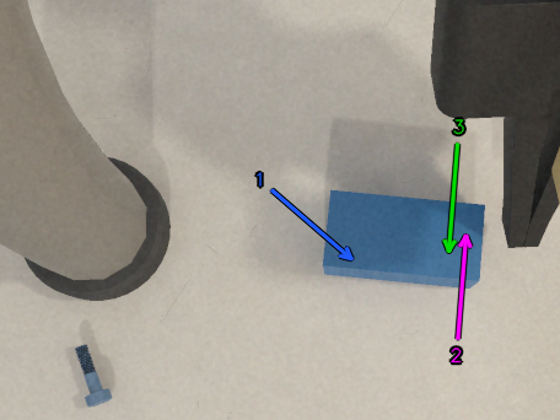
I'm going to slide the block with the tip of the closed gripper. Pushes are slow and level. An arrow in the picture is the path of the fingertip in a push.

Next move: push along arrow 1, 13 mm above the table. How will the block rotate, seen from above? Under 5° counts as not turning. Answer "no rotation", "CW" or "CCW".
CCW
